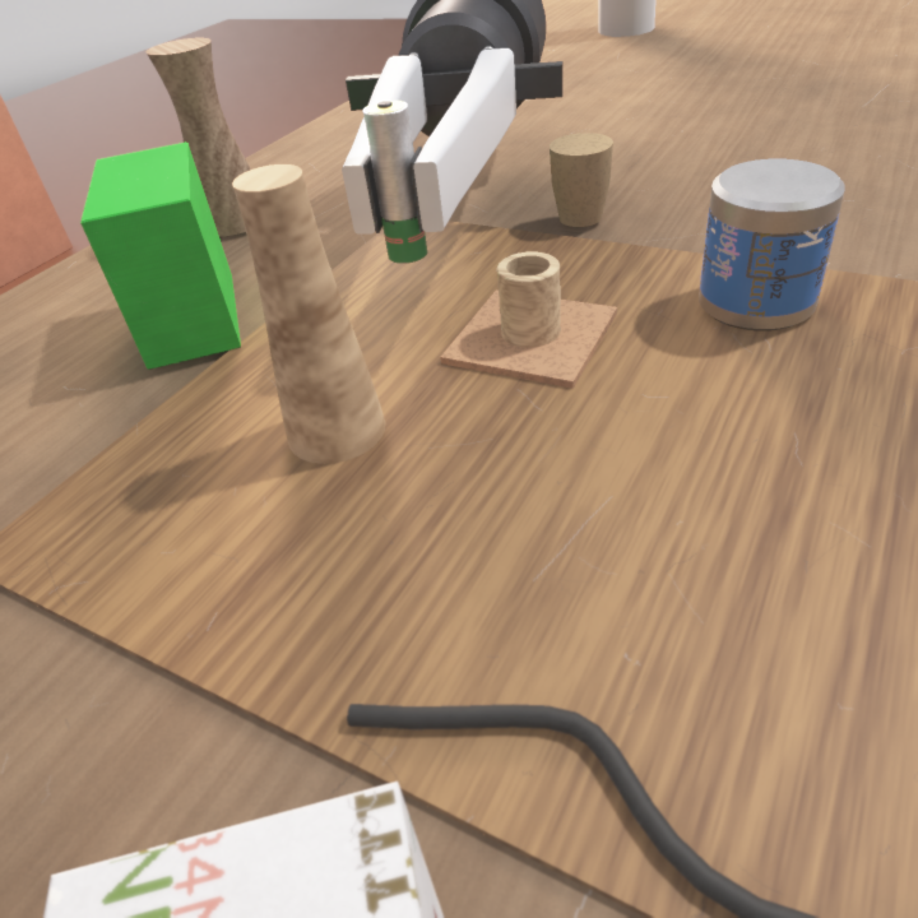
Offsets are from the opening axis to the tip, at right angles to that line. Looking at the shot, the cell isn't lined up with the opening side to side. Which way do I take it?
Right
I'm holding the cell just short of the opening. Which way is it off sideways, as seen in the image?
Left.
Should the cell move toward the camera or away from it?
toward
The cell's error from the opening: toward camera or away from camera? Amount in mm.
Away from camera, 5.2 mm.
